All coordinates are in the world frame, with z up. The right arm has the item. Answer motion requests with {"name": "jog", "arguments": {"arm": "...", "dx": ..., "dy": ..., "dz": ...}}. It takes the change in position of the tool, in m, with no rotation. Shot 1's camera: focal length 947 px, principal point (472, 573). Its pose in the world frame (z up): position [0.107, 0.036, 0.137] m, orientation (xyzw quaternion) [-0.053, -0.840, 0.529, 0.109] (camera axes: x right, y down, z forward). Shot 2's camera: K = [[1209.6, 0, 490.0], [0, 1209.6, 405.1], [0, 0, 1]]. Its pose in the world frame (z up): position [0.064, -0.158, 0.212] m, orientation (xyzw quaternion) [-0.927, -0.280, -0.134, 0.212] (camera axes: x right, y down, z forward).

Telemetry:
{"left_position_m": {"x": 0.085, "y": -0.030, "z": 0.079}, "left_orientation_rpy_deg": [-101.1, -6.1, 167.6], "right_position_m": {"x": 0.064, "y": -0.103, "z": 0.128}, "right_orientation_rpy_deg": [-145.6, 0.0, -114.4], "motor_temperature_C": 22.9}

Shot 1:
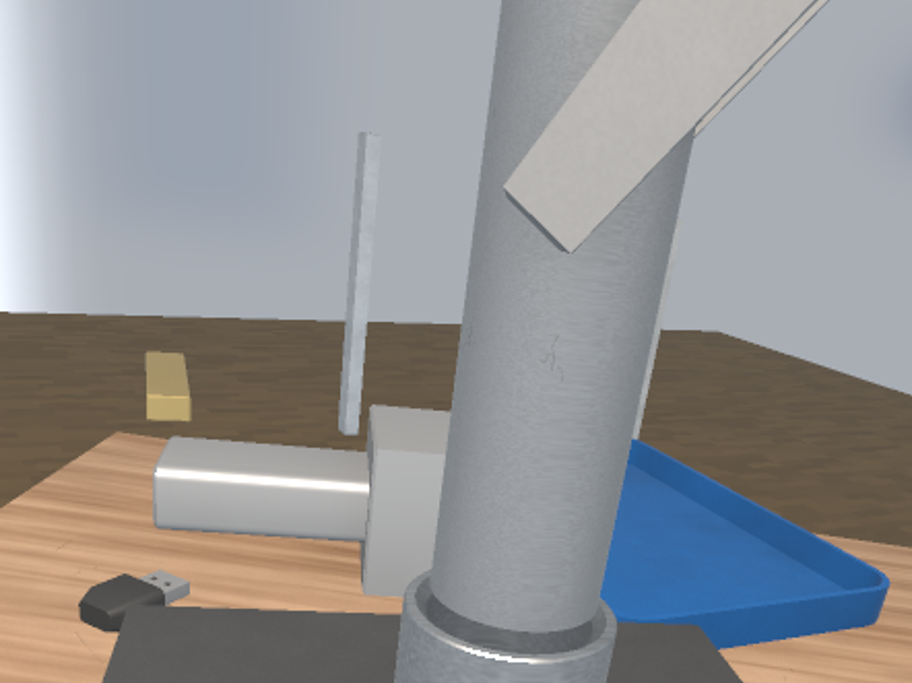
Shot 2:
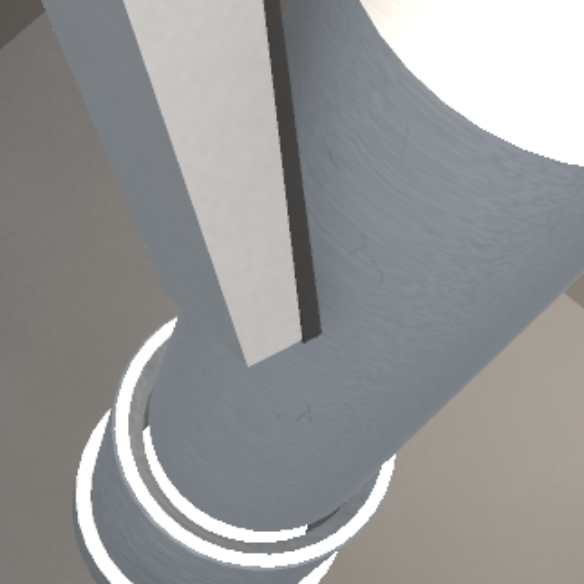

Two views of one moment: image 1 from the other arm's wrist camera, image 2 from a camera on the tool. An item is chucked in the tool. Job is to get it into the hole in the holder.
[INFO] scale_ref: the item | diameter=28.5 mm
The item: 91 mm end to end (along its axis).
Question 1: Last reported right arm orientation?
[-145.6, 0.0, -114.4]

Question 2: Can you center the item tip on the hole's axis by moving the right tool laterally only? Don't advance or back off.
{"name": "jog", "arguments": {"arm": "right", "dx": 0.000, "dy": 0.000, "dz": 0.000}}
